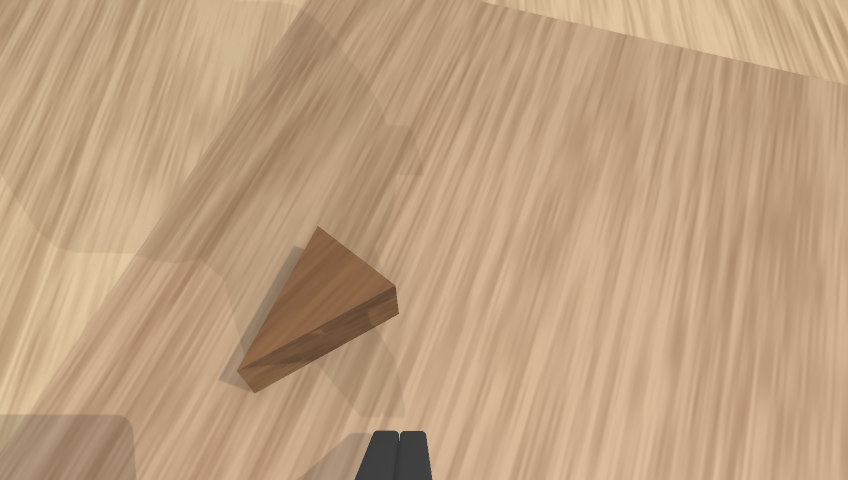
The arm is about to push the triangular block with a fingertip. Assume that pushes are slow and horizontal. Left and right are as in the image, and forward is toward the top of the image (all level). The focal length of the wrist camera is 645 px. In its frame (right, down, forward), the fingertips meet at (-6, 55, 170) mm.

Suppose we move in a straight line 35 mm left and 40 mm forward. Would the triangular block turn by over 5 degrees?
Yes
